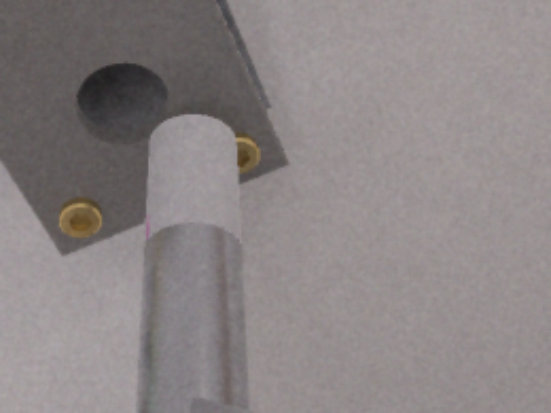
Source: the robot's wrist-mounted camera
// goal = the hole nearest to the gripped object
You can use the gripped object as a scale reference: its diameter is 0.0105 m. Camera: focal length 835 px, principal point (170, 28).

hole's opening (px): (123, 104)
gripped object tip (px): (193, 141)
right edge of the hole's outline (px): (169, 99)
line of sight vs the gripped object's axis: 49.2 degrees
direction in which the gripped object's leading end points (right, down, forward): [0.02, -0.66, 0.75]
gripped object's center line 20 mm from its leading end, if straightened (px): (213, 251)
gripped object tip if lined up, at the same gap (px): (124, 126)
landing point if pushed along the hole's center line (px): (188, 119)

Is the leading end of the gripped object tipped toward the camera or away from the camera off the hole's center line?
toward

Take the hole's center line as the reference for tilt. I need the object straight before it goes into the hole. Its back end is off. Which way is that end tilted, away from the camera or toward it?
Away from the camera.

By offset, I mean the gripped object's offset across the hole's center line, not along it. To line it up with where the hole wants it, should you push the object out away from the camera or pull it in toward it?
Pull in

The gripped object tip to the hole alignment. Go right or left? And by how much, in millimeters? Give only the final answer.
8 mm left

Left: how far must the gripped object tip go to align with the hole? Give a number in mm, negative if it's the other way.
8
